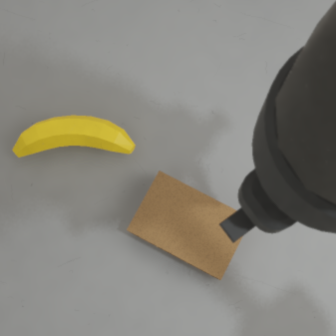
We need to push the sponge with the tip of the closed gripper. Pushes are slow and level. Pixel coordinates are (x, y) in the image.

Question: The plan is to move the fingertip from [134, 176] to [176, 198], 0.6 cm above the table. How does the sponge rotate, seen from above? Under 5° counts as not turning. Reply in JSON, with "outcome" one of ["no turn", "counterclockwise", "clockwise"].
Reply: {"outcome": "clockwise"}
